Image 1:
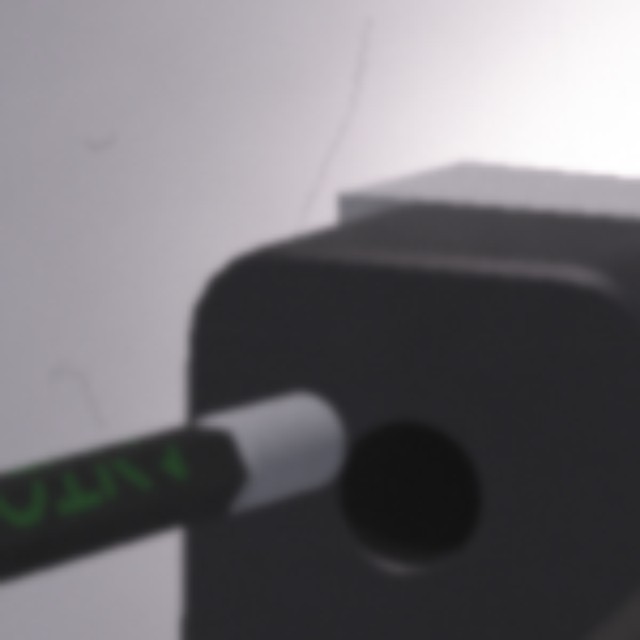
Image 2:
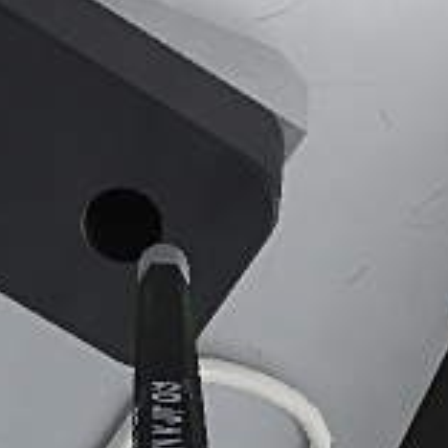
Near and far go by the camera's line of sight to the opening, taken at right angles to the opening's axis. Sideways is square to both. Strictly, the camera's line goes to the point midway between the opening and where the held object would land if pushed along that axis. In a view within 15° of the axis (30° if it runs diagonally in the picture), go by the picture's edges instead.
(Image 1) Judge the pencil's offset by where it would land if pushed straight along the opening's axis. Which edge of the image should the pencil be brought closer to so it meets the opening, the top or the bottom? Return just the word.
bottom
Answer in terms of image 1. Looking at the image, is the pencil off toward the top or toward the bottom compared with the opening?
It's off toward the top of the image.
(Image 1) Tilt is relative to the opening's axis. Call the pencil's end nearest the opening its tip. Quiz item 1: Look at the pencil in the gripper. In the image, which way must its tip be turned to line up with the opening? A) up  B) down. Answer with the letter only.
A
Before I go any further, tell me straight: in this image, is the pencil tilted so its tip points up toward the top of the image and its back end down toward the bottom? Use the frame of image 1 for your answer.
No
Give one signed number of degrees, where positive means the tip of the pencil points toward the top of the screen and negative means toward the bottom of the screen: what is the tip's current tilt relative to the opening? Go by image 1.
-7
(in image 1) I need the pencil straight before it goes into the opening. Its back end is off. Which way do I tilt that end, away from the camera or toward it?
Toward the camera.
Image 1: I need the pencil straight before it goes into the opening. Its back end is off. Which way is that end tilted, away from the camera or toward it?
Away from the camera.
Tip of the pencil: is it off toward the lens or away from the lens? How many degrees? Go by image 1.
Toward the lens, 10°
